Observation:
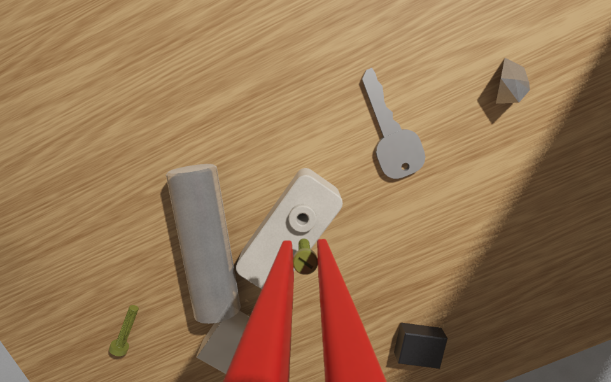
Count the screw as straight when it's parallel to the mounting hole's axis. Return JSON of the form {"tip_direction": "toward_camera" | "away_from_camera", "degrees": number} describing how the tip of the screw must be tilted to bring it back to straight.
{"tip_direction": "toward_camera", "degrees": 4.9}
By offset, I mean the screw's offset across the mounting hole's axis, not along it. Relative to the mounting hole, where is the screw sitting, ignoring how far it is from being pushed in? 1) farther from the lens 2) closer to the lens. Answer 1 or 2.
1
